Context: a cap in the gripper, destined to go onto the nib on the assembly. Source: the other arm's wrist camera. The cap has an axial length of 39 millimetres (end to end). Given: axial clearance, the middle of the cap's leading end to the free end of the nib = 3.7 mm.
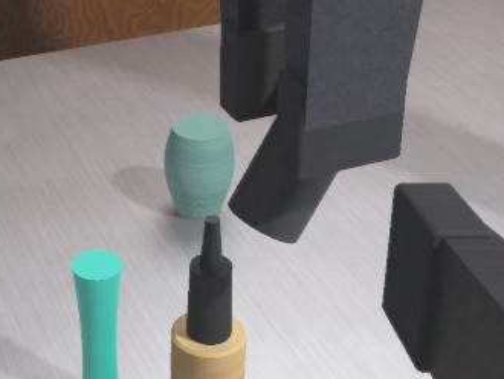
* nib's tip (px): (212, 219)
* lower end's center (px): (261, 223)
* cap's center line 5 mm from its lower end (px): (275, 199)
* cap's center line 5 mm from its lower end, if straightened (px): (263, 199)
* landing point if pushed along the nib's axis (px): (260, 239)
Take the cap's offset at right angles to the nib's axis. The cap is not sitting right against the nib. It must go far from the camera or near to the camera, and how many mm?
Far from the camera, by 6.0 mm.
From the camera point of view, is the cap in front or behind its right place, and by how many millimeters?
In front, 6.0 mm
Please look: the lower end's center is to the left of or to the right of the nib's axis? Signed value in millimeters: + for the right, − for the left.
9.0
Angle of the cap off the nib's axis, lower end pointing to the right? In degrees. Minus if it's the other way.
-26
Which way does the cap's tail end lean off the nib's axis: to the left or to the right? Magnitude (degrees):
right, 26°
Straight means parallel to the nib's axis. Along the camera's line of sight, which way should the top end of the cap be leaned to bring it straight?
Toward the camera
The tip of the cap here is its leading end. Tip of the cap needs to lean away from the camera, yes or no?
Yes
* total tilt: 31°
